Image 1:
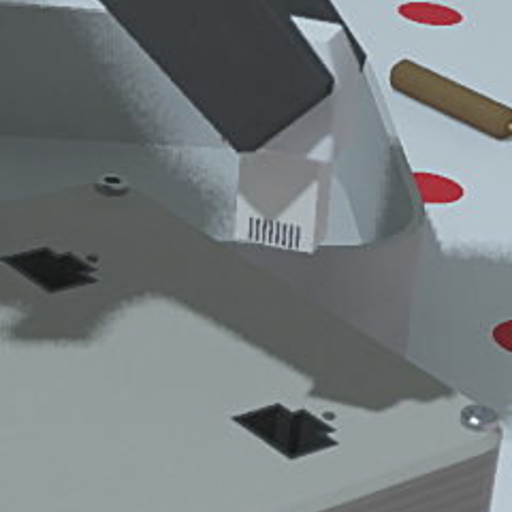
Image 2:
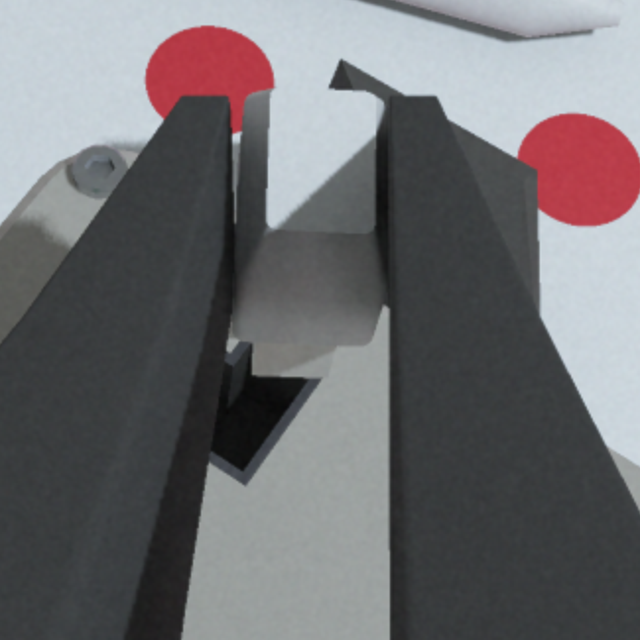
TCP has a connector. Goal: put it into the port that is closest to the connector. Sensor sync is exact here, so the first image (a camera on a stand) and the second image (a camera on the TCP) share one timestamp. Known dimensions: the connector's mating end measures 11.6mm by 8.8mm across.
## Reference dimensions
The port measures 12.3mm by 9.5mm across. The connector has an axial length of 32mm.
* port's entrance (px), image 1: [284, 431]
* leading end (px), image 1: [280, 238]
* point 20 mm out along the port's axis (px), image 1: [299, 313]
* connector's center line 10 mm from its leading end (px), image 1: [285, 174]
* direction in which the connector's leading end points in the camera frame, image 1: [-0.13, 0.90, 0.41]
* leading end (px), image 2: [291, 315]
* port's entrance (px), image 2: [247, 406]
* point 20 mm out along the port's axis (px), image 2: [259, 331]
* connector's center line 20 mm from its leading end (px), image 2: [309, 225]
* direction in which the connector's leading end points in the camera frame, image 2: [-0.11, 0.40, 0.91]
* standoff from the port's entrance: 32 mm
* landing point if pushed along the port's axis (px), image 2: [266, 438]
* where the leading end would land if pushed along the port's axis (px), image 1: [258, 431]
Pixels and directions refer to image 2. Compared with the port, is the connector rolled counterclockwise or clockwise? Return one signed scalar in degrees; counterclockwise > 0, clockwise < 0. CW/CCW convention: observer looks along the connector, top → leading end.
32
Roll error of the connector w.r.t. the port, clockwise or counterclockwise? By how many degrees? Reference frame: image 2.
32° counterclockwise
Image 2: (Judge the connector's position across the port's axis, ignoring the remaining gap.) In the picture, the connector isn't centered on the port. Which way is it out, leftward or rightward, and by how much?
Rightward, 3 mm
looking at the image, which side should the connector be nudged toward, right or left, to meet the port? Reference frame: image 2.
left
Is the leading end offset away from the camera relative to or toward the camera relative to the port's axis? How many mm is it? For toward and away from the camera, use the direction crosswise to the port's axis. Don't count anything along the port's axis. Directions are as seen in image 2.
3 mm toward
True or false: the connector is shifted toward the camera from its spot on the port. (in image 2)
True
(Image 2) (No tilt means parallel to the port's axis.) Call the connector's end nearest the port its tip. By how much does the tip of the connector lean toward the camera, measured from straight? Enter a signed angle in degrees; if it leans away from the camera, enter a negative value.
-3°
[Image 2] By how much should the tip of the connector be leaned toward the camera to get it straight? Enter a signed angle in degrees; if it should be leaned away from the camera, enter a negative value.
3°
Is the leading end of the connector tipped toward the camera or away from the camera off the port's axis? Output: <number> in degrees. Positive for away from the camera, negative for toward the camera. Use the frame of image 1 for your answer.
-1
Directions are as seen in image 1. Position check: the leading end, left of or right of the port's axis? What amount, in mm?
4 mm left
